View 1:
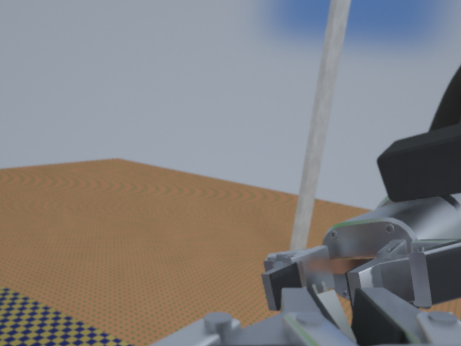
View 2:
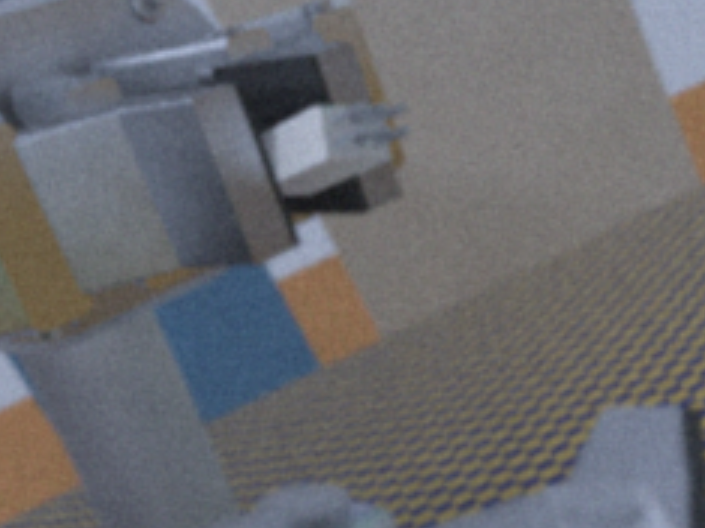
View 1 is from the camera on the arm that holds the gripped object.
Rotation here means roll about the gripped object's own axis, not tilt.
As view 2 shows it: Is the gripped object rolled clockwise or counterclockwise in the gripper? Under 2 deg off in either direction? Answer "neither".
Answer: Clockwise
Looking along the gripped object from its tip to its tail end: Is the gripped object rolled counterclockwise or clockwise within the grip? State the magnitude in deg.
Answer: Clockwise, 20 deg
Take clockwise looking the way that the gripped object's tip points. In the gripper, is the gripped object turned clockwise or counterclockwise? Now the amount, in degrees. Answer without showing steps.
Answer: Counterclockwise, 20 deg
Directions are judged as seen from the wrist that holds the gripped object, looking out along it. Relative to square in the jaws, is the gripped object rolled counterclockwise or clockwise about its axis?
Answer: Counterclockwise
